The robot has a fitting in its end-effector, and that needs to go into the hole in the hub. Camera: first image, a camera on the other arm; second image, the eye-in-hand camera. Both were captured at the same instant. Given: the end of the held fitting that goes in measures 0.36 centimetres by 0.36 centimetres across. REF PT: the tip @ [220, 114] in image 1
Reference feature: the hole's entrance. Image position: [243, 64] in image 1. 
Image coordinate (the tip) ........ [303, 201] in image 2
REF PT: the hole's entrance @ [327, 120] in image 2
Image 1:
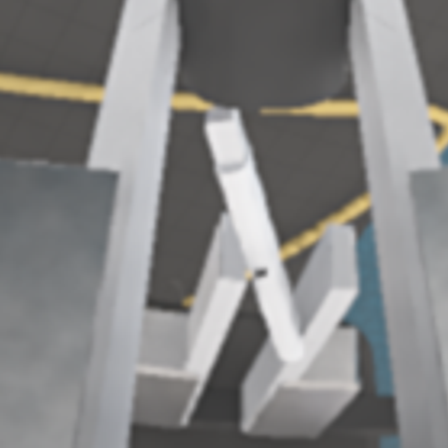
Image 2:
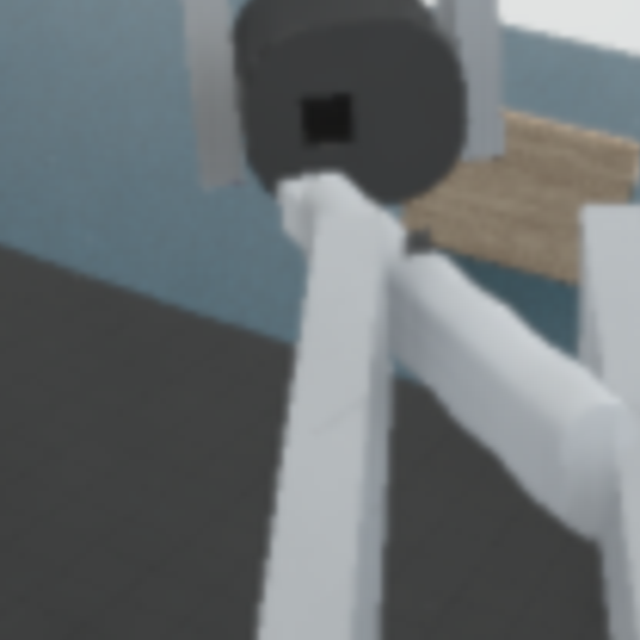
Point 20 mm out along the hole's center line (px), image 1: [246, 178]
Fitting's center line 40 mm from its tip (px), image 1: [280, 311]
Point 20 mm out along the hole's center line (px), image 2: [359, 222]
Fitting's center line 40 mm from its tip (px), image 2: [520, 399]
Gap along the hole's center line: 10.3 mm
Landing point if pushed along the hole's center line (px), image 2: [291, 150]
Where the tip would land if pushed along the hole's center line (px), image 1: [217, 51]

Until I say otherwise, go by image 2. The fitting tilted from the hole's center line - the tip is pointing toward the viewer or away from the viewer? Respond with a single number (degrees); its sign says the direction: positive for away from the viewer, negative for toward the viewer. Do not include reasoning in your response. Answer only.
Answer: 5

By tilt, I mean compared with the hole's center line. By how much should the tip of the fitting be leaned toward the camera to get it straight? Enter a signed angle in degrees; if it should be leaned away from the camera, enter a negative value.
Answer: 5°

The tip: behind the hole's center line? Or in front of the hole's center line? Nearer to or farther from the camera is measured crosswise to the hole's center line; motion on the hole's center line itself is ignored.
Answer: Behind

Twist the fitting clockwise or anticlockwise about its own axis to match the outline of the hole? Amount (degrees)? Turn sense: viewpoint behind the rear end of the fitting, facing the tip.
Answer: Can't tell exactly from this view: somewhere between 19° clockwise and 16° anticlockwise. A closer look or another angle would help.

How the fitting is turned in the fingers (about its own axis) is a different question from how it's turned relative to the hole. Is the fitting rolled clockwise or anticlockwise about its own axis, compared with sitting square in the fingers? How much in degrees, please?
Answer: Hard to tell from this view: somewhere between 18° clockwise and 17° anticlockwise. A closer look or another angle would help.

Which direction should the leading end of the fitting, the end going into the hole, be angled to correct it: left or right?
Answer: right

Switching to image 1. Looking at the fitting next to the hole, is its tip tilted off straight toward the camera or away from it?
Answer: Its tip is tilted off away from the camera.

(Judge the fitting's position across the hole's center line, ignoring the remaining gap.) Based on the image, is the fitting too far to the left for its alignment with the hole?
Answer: Yes
